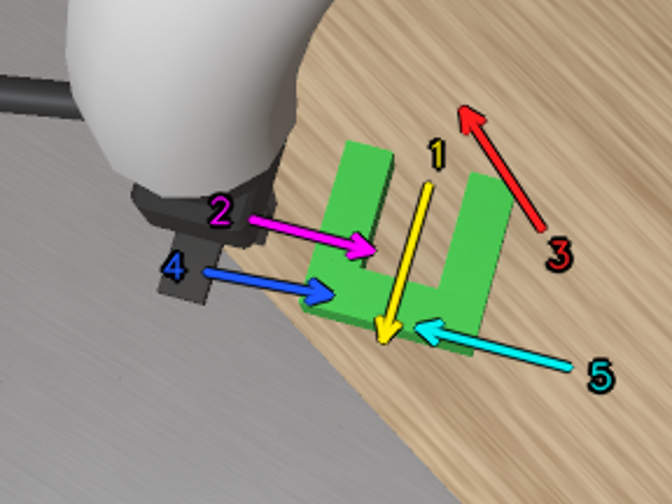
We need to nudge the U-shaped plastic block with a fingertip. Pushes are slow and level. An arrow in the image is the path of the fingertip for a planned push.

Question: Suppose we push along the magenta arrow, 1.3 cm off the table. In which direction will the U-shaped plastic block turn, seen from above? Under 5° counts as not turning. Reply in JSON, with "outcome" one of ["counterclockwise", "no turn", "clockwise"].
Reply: {"outcome": "no turn"}
